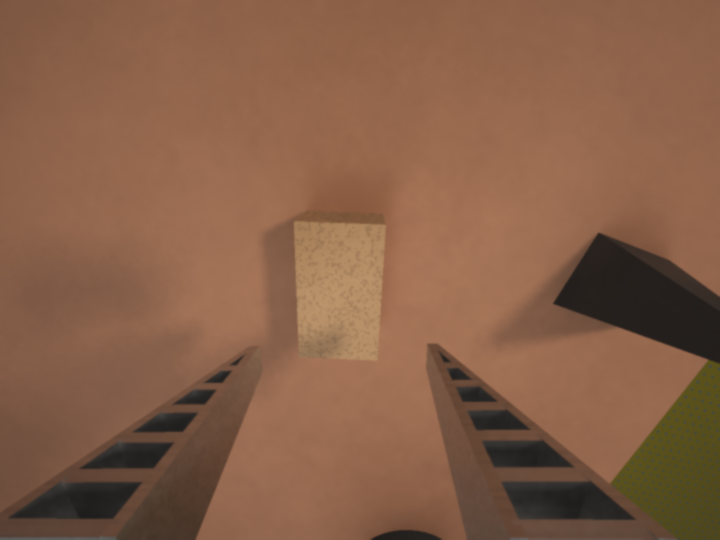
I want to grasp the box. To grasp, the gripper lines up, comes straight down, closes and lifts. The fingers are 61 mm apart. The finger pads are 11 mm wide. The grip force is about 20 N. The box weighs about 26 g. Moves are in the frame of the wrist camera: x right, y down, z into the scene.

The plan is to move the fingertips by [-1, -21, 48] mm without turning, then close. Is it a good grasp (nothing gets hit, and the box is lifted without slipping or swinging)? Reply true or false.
true
